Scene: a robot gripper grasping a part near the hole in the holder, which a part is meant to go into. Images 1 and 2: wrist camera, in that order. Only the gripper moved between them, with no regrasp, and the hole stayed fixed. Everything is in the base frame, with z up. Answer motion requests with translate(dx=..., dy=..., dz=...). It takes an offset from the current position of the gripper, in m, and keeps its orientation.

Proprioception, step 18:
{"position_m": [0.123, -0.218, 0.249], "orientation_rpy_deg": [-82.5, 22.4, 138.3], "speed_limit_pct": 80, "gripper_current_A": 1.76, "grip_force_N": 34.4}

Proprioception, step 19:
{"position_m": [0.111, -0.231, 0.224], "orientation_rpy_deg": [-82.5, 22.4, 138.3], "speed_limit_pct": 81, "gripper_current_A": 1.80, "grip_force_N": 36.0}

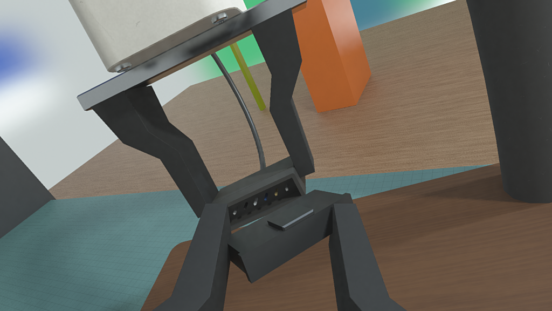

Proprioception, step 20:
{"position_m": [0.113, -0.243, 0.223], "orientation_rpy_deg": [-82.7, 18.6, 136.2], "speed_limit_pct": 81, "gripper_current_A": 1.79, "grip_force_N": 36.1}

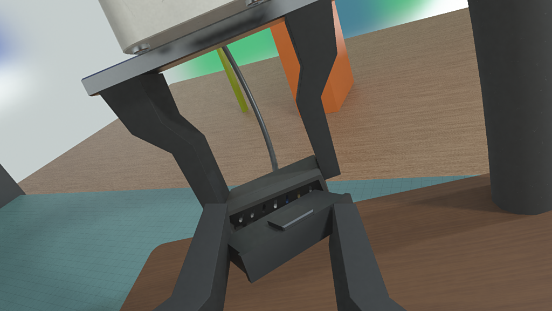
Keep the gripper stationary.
translate(dx=0.000, dy=0.000, dz=0.000)
